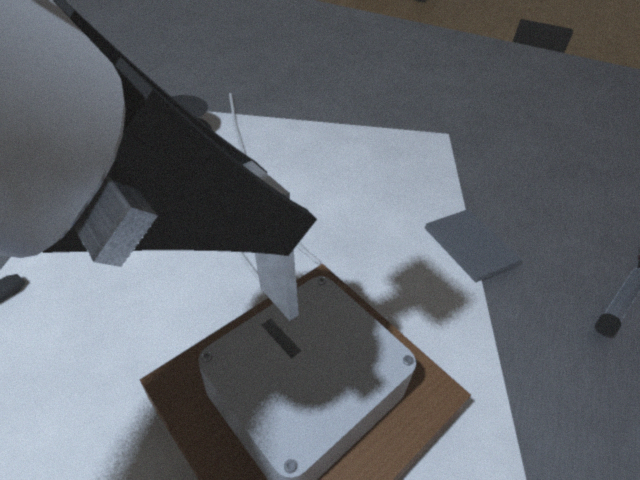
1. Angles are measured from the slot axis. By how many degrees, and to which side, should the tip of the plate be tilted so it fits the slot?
3.6° to the left
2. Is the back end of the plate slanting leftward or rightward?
It slants leftward.
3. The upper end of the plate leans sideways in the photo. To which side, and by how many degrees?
Left, 3.6°
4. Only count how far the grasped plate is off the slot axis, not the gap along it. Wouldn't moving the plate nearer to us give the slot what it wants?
No
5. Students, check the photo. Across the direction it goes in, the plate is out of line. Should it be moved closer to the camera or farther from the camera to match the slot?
Farther
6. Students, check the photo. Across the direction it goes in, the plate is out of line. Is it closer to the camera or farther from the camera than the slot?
Closer
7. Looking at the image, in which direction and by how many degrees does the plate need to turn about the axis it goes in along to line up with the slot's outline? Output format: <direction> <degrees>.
counterclockwise 3.1
